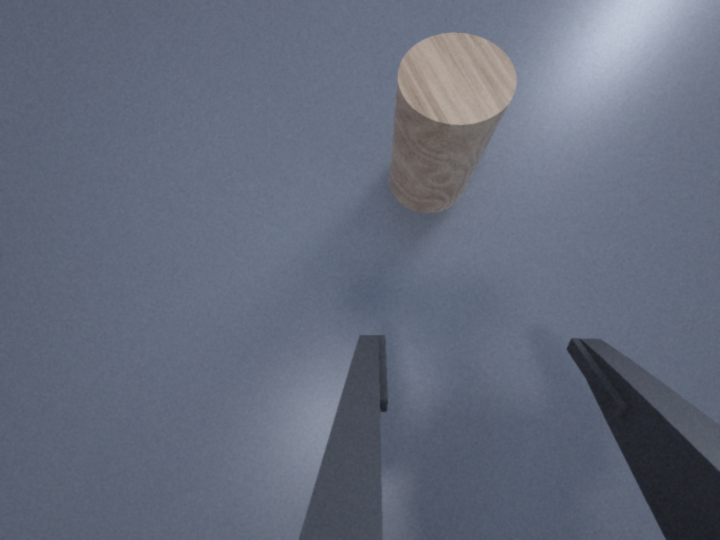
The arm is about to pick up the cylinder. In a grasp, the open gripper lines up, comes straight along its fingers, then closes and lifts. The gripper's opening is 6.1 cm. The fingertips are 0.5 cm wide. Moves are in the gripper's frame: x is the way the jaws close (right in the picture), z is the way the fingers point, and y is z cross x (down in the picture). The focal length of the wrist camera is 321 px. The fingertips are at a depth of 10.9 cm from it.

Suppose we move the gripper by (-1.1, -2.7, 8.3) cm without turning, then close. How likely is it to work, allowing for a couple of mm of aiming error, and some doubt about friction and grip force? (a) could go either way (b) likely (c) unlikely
a
